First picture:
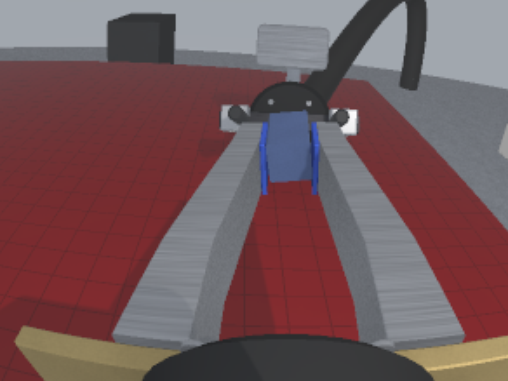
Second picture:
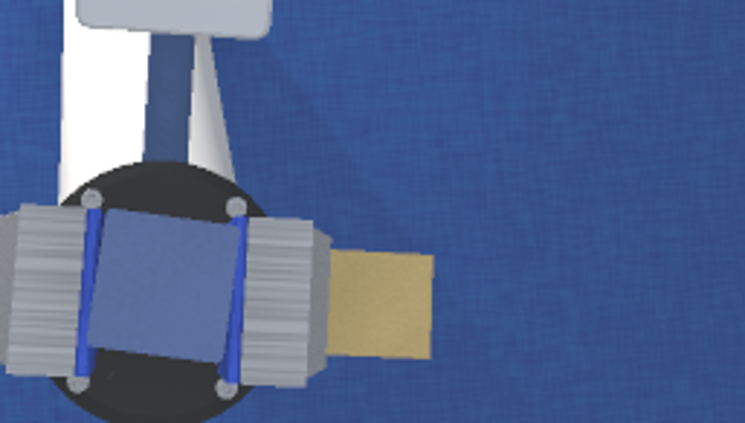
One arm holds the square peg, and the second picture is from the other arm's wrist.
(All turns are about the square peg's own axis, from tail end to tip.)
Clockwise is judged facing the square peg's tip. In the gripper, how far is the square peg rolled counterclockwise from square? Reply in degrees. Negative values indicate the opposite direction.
-5
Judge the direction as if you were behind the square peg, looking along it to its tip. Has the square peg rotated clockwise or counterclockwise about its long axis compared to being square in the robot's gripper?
counterclockwise
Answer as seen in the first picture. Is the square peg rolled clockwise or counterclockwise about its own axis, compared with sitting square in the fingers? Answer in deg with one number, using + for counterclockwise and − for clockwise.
5
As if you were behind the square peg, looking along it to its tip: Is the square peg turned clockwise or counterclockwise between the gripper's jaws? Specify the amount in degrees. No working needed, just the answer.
counterclockwise, 5°
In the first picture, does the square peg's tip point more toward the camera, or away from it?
away
